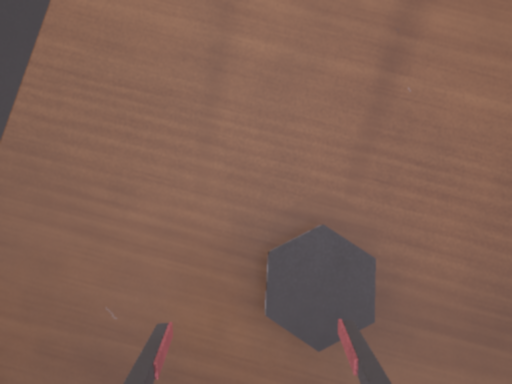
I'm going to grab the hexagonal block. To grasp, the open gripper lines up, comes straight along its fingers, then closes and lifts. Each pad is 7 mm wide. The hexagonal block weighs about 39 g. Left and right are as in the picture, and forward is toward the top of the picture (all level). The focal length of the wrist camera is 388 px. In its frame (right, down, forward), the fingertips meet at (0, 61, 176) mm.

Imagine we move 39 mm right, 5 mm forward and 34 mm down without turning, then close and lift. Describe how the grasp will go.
It's held firmly, and lifts cleanly.

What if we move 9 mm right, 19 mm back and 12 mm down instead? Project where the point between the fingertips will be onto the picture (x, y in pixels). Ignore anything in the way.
(274, 362)

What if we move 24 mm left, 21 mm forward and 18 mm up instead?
(198, 284)

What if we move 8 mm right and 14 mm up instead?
(274, 334)

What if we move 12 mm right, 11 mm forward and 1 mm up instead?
(282, 302)

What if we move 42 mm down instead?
(255, 311)
